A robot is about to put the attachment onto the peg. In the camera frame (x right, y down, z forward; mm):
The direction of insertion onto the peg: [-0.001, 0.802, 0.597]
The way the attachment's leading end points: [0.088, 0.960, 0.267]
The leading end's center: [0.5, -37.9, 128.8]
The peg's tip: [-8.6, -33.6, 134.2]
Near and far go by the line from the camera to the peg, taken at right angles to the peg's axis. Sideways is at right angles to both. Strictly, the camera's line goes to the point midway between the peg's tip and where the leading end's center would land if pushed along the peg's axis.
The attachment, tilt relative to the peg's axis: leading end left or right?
right
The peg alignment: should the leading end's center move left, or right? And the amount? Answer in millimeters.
9 mm left
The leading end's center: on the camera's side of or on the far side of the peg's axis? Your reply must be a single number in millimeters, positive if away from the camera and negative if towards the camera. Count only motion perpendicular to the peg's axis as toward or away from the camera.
-2
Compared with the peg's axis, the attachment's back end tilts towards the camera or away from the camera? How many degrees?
21° away
